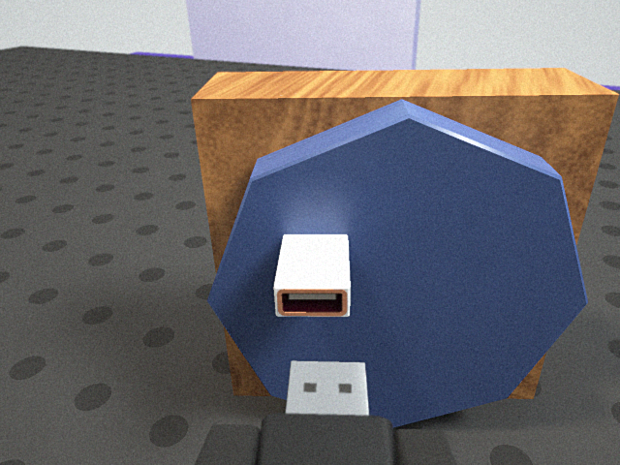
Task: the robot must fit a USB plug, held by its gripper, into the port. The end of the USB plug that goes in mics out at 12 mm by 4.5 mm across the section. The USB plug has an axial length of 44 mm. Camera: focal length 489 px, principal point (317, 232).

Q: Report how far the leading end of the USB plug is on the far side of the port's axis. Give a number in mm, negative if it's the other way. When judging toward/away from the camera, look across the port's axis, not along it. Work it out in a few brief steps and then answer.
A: Tip at (327, 370), port at (312, 302)
Gap along the axis ≈ 22.6 mm
Pushed straight in, it lands at (329, 288)
Its miss has a component of 14.5 px to the near side
Scale that way ≈ 3.94 px/mm
Offset = 14.5 / 3.94 = 3.7 mm
=> -3.7
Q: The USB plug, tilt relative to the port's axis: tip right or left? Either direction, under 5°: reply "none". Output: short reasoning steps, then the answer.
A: Tip at (327, 370)
10 mm back along its center line: (327, 421)
If it were straight, that would be at (327, 421)
The difference has a component of 0.0 px left
At about 6.9 px/mm, that's 0.0 / 6.9 = 0.0 mm
Its rear end leans asin(0.0 / 10) = 0° that way
=> none
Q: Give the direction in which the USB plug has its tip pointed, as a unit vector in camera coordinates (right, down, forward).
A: [0.03, -0.49, 0.87]
